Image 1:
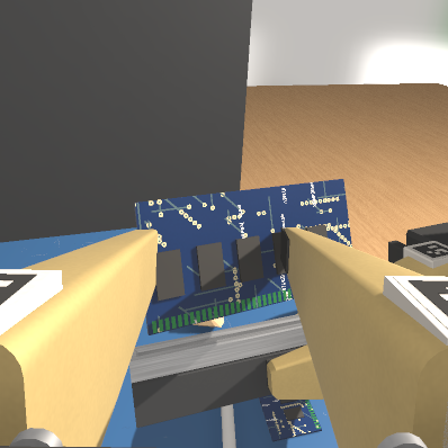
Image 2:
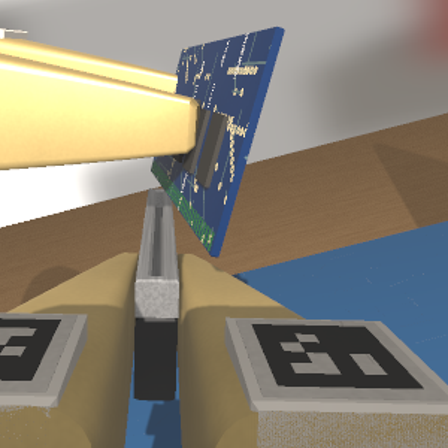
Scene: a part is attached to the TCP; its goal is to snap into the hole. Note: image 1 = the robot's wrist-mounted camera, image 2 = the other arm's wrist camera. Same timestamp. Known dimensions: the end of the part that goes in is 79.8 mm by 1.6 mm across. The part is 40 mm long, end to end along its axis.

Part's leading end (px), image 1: [264, 306]
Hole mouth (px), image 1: [260, 328]
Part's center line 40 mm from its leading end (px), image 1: [250, 190]
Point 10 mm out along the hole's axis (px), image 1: [259, 300]
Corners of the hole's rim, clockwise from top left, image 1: [142, 349], [360, 305], [364, 308], [142, 354]
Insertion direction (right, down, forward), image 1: [0.05, 0.98, 0.19]
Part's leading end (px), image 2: [174, 201]
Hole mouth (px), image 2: [158, 219]
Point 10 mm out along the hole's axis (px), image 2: [159, 181]
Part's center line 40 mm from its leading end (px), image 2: [216, 43]
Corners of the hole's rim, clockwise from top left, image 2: [156, 190], [162, 190], [163, 272], [151, 272]
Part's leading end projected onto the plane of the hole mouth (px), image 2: [173, 222]
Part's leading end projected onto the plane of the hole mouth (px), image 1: [264, 320]
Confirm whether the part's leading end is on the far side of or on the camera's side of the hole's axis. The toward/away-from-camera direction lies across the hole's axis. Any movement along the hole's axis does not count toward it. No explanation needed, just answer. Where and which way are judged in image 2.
Camera's side
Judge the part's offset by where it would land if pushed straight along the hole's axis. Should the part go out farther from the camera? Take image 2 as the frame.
Yes
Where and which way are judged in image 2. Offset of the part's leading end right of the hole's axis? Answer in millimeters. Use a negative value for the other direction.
4
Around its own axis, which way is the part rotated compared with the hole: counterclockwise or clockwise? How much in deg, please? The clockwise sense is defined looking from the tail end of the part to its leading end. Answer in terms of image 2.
Counterclockwise, 9°
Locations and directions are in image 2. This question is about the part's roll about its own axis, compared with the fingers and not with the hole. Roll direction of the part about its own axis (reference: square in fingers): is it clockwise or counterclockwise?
Counterclockwise
